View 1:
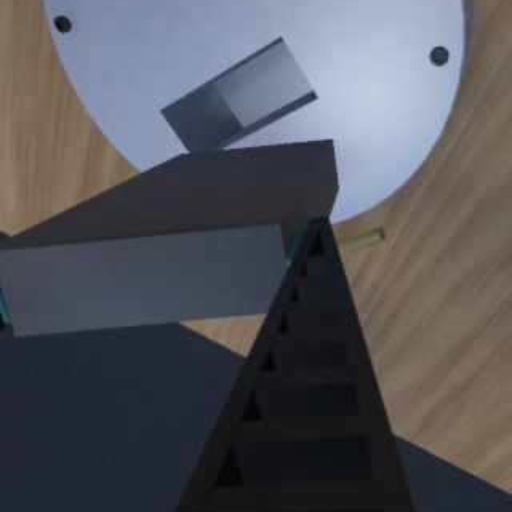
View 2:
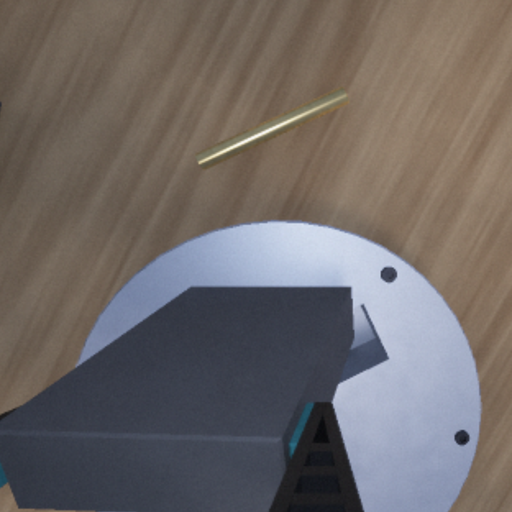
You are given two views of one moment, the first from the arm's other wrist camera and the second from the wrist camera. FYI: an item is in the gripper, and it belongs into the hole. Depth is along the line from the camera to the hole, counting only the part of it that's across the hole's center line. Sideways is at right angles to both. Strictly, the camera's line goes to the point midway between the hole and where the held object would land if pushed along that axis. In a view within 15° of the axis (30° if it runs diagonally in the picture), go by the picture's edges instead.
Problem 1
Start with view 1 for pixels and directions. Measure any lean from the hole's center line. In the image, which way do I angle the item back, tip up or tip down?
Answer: Tip up
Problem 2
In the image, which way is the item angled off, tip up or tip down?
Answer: Tip down
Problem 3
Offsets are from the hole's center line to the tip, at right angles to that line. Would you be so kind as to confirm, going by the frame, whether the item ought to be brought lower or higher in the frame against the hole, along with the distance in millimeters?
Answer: Higher, 23 mm
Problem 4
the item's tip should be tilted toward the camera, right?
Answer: yes
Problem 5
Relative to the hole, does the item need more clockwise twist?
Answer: No.
